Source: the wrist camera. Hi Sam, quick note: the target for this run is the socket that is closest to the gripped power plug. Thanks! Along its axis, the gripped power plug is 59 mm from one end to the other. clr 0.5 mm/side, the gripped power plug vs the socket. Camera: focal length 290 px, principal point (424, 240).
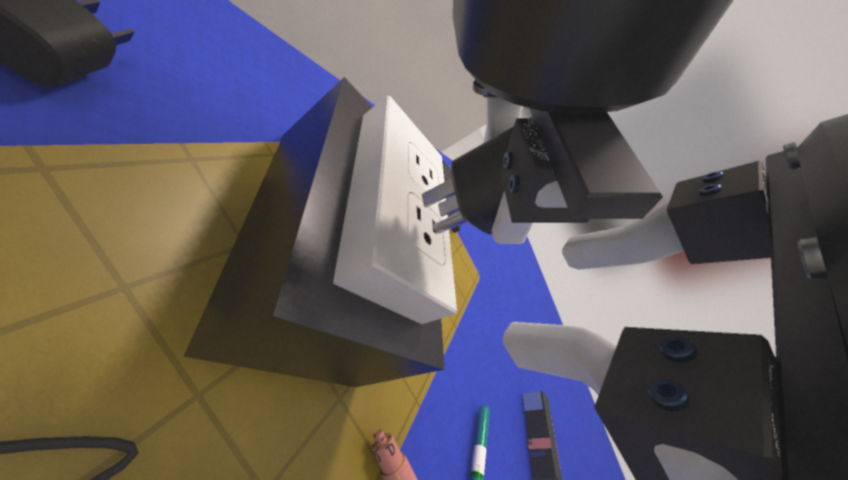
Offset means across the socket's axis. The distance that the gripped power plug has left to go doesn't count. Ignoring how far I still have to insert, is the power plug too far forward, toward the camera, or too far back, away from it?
It's too far forward.

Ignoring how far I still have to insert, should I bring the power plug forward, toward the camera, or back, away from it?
I should bring it back.

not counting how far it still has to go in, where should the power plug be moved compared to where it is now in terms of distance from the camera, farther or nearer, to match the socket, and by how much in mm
farther, 11.1 mm

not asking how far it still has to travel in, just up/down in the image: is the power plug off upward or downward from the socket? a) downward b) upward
b

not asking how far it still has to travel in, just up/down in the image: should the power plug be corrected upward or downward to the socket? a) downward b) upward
a

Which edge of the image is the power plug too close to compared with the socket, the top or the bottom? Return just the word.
top

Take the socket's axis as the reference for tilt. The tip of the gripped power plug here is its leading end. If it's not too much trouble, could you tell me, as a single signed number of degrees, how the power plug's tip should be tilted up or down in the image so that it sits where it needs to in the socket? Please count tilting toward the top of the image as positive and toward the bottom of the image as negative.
-2°

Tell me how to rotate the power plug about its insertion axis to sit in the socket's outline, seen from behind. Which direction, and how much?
Clockwise, 16 degrees

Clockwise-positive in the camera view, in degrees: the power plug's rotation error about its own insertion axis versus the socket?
-16°

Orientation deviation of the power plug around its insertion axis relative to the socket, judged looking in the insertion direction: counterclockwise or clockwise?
counterclockwise
